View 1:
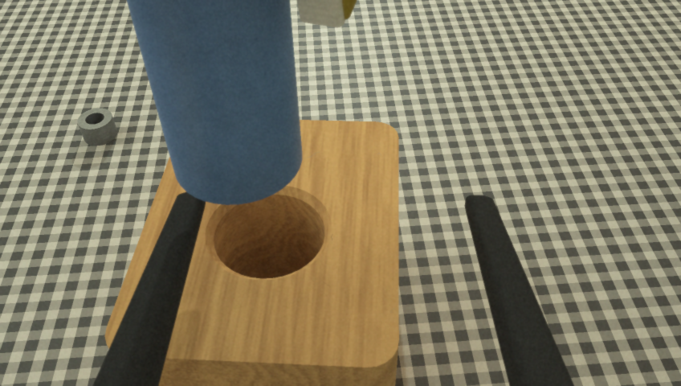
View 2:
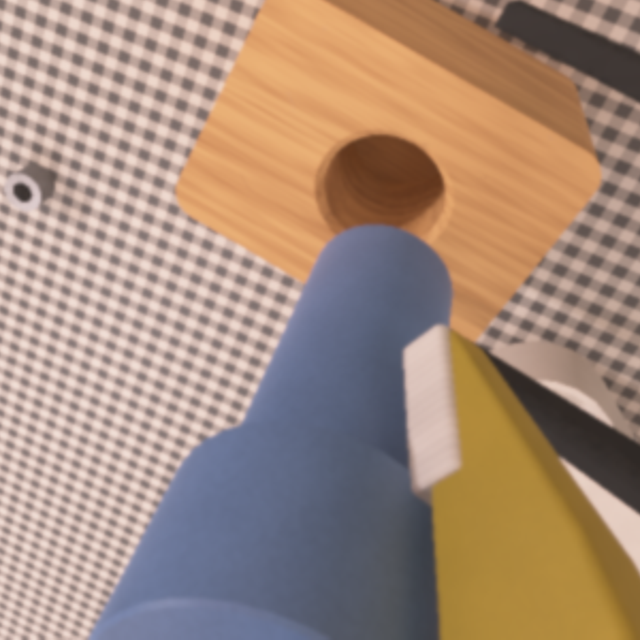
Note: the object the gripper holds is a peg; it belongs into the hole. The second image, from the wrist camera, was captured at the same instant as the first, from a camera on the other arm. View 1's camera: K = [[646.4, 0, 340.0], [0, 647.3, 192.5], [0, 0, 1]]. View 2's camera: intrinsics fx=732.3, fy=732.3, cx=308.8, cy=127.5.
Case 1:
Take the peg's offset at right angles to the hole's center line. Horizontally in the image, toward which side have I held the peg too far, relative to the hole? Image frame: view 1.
The left.

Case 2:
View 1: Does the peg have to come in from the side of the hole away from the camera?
No

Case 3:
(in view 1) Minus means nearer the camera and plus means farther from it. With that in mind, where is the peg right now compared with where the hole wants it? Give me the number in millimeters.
-6 mm

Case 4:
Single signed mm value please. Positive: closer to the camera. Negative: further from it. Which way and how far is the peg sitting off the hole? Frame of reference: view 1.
6
